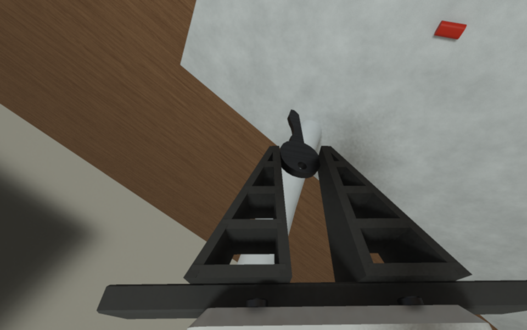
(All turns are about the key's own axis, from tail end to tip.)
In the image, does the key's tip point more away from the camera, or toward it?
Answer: Away
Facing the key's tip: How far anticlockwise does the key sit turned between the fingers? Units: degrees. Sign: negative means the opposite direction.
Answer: 15
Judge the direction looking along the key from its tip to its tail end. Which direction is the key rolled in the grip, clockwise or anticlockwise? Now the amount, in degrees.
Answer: Anticlockwise, 15 deg
